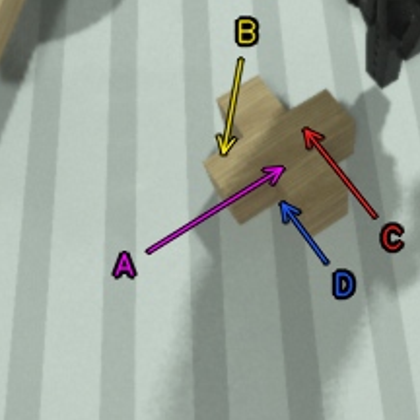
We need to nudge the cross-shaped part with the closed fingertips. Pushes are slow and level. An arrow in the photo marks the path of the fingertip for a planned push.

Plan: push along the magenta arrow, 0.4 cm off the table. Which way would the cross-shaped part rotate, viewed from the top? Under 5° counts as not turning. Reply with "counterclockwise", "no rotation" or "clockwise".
no rotation

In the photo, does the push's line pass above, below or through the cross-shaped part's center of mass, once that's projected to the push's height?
Through it

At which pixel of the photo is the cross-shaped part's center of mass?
(282, 157)

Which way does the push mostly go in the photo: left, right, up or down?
right

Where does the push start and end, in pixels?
From (148, 251) to (281, 168)
